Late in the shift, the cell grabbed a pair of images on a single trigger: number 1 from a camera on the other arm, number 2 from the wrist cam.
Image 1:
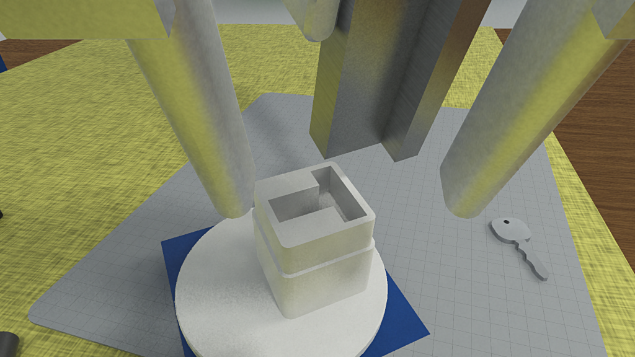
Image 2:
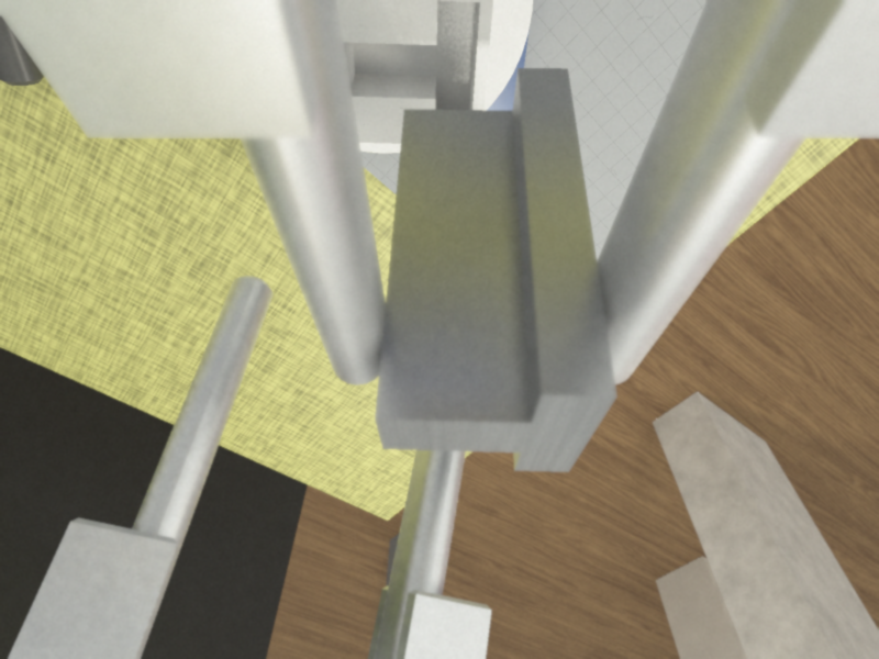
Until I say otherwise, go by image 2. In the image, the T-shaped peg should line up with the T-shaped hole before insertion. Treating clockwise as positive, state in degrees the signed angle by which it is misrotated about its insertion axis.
-2°

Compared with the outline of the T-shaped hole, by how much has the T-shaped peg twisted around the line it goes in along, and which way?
Anticlockwise, 2°.

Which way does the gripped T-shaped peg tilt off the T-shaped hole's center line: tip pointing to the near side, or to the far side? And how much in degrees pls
13° to the near side

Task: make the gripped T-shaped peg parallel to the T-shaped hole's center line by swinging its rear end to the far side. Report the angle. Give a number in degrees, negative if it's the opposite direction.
-13

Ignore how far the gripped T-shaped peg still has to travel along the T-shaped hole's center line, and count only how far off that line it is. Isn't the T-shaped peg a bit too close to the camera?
No

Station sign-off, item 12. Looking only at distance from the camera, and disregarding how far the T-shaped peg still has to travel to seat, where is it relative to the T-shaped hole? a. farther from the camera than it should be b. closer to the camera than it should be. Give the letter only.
a

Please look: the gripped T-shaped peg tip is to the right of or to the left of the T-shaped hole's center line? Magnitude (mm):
20.5 mm right

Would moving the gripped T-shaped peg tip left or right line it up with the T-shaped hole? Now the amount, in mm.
20.5 mm left
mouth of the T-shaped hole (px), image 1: [311, 199]
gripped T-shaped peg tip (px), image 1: [356, 134]
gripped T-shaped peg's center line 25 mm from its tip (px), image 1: [368, 92]
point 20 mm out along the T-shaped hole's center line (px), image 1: [312, 168]
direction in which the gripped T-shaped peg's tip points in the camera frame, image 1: [-0.11, 0.59, 0.80]
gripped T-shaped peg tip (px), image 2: [479, 135]
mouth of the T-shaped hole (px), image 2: [410, 72]
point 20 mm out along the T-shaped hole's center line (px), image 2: [407, 99]
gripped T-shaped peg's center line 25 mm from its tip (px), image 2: [480, 202]
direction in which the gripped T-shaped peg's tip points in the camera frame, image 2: [0.03, -0.85, 0.52]
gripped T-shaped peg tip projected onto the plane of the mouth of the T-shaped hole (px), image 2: [475, 82]
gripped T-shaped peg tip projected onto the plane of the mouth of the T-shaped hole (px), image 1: [350, 191]

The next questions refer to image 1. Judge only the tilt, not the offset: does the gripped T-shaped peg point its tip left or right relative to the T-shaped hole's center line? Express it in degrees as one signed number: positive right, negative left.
-6
